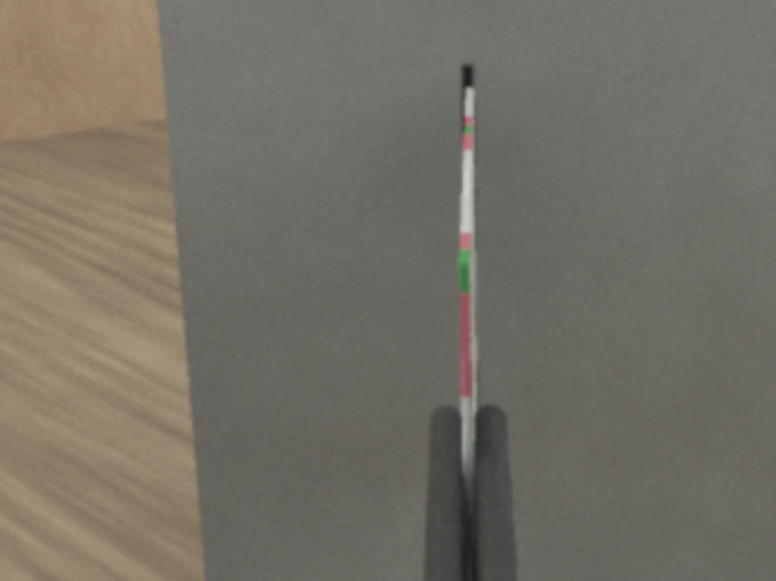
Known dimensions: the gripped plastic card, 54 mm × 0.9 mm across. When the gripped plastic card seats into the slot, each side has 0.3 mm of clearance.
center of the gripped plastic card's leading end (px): (472, 283)
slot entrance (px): (470, 264)
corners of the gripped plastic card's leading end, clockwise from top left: (466, 97), (473, 97), (478, 453), (471, 454)
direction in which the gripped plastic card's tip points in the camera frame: [-0.01, -0.38, 0.93]
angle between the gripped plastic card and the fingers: 1 deg
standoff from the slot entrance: 2.3 mm
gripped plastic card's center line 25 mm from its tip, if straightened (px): (474, 340)
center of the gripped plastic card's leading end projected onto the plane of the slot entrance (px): (472, 278)

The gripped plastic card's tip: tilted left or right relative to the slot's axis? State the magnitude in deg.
1 deg right

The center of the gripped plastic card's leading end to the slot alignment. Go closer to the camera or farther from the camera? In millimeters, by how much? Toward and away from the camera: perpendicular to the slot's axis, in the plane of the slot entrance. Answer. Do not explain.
2.1 mm closer

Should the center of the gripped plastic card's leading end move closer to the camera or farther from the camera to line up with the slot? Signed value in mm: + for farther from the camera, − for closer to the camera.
-2.1
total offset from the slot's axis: 2.2 mm
